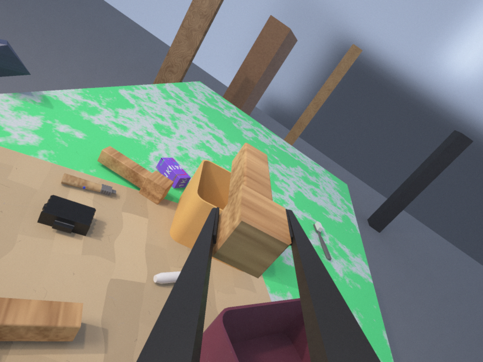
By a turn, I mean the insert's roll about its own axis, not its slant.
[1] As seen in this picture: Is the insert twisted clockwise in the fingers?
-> yes

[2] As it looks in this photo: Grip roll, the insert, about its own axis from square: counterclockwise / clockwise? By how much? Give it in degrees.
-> 31° clockwise

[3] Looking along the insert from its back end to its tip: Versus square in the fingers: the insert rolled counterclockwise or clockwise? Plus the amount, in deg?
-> 31° clockwise

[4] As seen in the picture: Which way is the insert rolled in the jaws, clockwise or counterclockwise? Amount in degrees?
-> 31° clockwise
